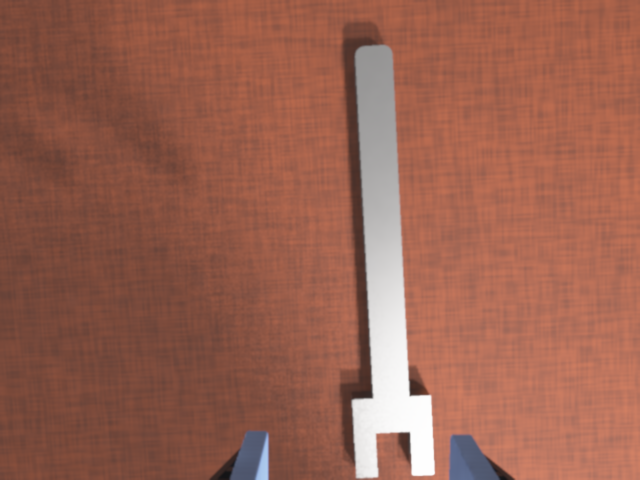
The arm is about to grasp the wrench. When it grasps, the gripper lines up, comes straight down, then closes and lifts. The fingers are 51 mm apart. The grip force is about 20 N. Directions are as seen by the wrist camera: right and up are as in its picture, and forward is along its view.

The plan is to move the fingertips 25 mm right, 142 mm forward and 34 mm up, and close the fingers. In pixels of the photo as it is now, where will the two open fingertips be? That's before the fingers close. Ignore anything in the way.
(338, 287) and (426, 288)

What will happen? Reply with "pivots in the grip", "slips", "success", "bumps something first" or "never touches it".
success
